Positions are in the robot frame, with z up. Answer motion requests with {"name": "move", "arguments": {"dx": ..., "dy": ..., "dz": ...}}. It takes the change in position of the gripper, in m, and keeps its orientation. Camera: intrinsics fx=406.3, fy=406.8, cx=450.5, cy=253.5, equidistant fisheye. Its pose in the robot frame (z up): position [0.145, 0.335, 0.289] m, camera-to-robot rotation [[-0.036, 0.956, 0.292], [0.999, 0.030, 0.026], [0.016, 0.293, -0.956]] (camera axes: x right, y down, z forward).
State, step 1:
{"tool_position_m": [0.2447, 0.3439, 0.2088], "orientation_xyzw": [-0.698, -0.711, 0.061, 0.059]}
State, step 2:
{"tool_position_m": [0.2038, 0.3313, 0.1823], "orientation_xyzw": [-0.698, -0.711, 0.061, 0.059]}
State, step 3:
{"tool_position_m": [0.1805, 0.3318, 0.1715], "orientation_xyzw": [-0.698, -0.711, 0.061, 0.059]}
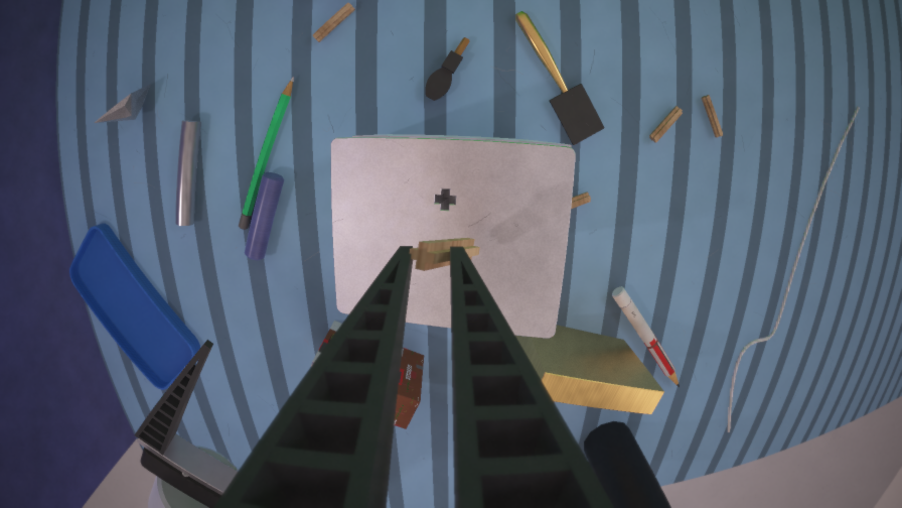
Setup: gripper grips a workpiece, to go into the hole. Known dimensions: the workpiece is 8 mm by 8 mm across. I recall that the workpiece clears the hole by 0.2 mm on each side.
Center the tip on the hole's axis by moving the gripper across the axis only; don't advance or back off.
{"name": "move", "arguments": {"dx": -0.0157, "dy": -0.0119, "dz": -0.0025}}
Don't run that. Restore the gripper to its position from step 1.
{"name": "move", "arguments": {"dx": 0.0642, "dy": 0.0121, "dz": 0.0373}}
